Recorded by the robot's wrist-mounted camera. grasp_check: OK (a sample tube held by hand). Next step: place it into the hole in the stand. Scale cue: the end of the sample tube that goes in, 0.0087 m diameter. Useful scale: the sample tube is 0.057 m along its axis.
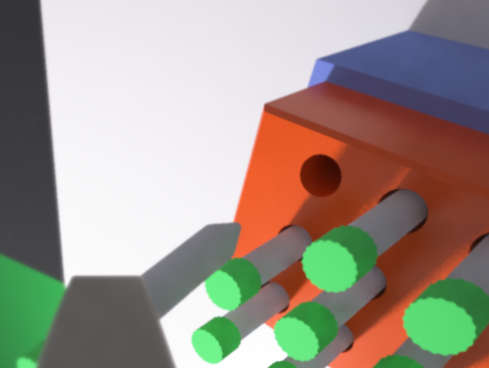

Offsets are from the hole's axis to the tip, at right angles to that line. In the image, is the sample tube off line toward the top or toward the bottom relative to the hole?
Toward the bottom
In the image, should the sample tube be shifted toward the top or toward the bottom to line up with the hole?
Toward the top
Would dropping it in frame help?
No
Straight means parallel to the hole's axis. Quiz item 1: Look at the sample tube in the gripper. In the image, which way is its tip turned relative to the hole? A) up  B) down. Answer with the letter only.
A
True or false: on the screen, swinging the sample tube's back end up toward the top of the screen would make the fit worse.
False
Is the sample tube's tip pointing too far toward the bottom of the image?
No
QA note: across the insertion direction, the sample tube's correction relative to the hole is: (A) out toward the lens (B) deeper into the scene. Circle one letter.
A
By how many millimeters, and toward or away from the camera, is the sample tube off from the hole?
1.9 mm away from the camera.
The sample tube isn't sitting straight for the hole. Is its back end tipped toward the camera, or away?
Toward
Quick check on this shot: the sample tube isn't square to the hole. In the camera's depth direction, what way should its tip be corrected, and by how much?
Toward the camera, 2°
